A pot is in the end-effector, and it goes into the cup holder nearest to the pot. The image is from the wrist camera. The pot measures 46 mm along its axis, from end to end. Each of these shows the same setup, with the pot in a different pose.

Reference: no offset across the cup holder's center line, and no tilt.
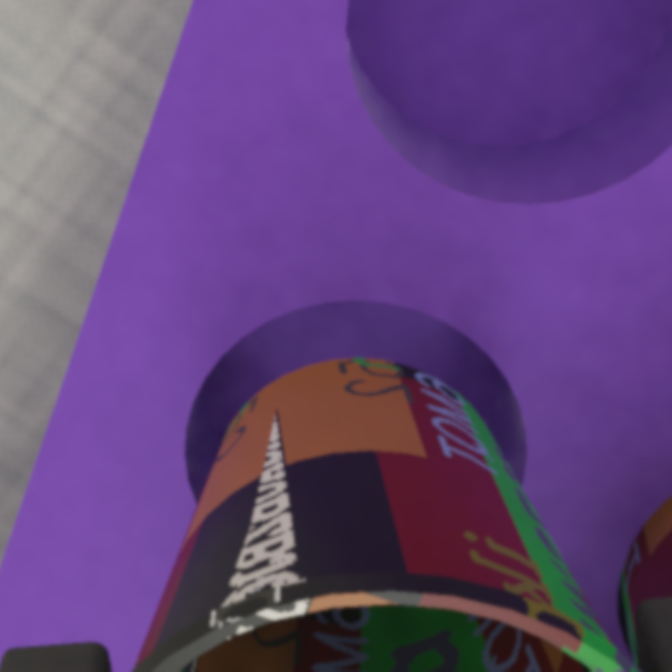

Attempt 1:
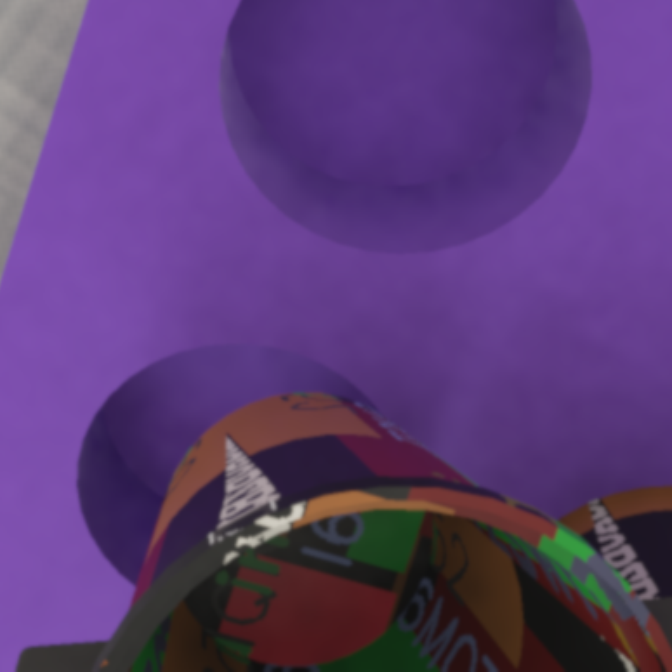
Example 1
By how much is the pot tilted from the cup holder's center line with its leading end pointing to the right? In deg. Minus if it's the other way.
-7.7
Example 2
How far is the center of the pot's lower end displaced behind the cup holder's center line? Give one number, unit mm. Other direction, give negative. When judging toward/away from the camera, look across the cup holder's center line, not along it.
-1.6
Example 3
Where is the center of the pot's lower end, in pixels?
(300, 531)
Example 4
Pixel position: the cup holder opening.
(240, 488)
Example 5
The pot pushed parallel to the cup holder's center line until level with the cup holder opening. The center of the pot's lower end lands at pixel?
(301, 480)

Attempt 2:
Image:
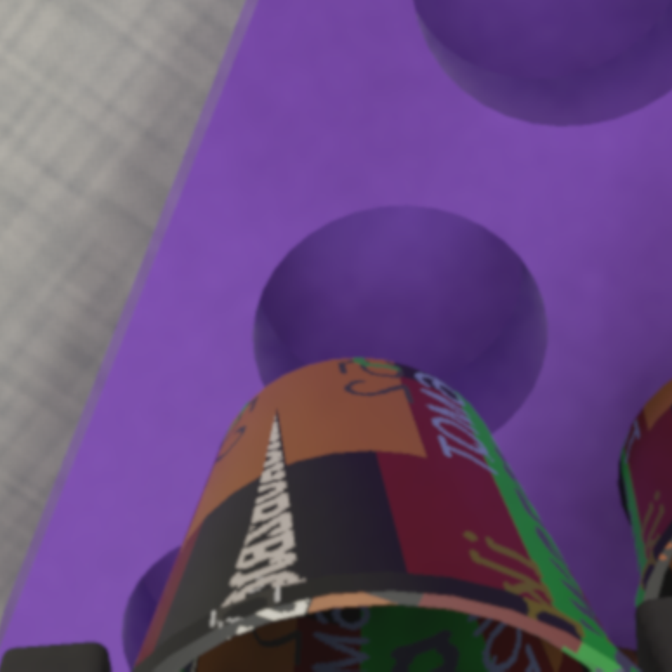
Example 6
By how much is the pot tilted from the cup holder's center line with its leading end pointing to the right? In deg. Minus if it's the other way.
+0.1
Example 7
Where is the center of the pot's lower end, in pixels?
(357, 485)
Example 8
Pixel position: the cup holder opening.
(399, 339)
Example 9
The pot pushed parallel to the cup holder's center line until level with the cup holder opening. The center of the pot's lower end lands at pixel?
(345, 342)

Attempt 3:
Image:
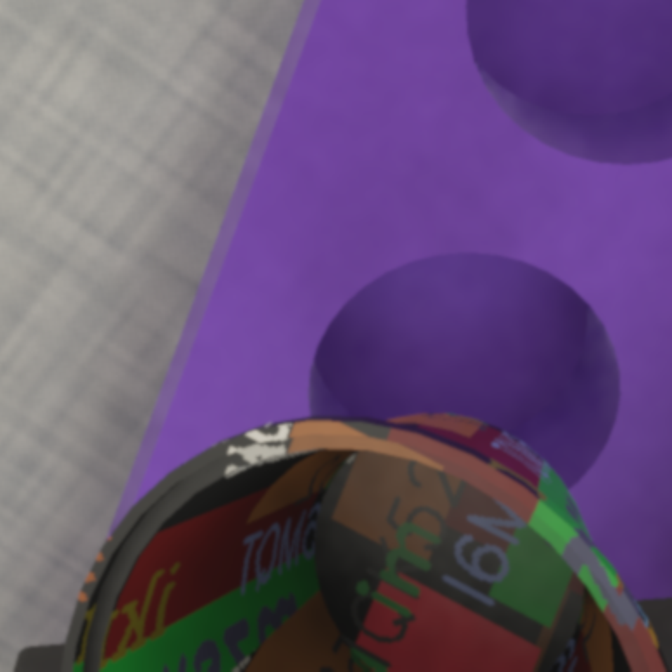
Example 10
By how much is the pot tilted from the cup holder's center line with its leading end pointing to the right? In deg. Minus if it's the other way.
+11.2
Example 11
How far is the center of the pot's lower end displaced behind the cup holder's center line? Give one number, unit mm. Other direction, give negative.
+5.7
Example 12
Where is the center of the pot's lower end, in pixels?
(445, 559)
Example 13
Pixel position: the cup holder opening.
(463, 394)
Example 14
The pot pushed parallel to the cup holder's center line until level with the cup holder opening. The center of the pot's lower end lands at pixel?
(425, 441)

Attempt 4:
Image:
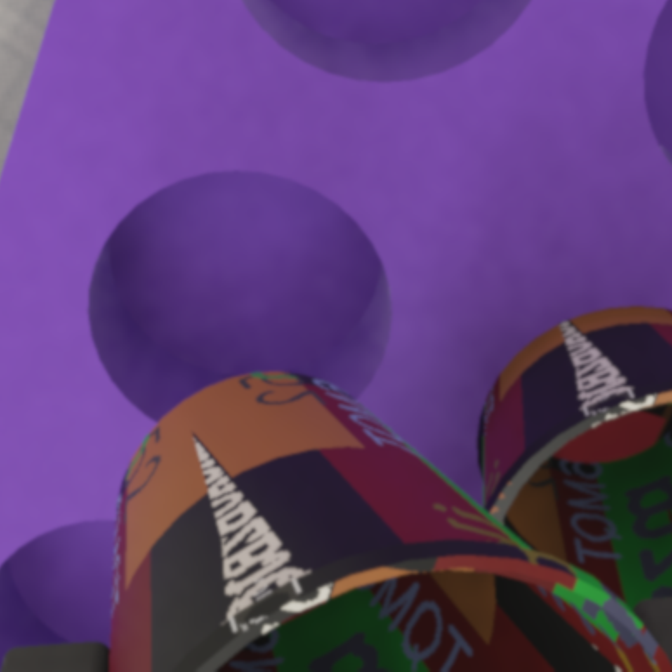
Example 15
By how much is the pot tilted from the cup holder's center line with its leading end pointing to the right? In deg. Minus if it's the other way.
-15.6
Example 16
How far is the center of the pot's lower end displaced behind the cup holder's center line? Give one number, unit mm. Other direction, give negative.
+9.6
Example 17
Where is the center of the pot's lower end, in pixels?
(258, 504)
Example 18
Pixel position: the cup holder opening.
(239, 313)
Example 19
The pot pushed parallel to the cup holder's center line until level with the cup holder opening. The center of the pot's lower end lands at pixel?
(264, 381)

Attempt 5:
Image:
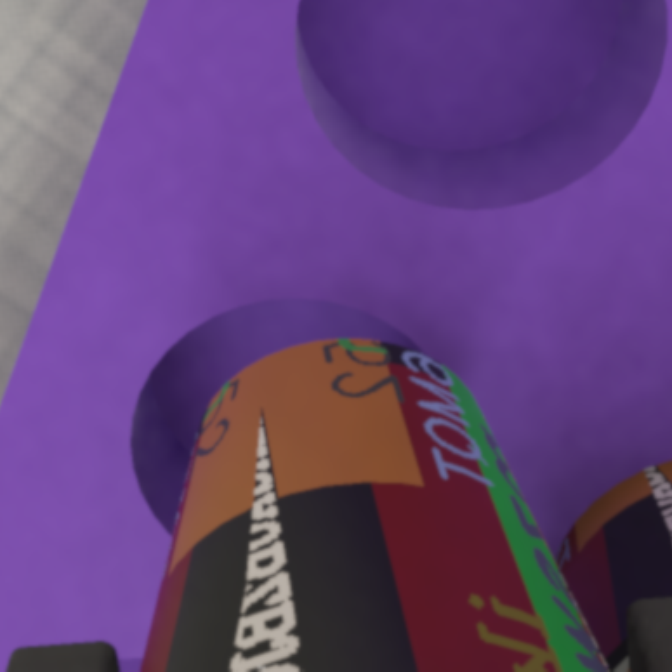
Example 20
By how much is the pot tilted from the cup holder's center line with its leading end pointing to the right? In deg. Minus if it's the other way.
-2.6
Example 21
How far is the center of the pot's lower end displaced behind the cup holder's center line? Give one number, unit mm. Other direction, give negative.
-6.4
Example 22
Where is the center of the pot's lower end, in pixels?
(340, 450)
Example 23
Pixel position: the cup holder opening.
(295, 448)
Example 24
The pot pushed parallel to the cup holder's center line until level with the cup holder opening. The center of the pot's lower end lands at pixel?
(337, 400)
